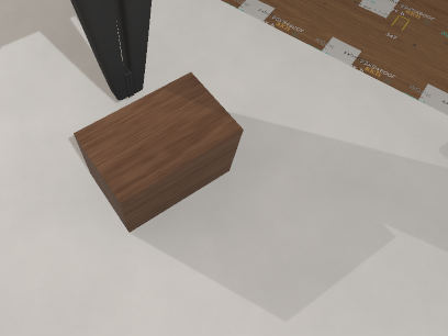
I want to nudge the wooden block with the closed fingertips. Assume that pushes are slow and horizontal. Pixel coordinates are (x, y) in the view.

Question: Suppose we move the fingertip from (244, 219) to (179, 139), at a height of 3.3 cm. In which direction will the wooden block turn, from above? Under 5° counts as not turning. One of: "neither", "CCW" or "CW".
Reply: CCW
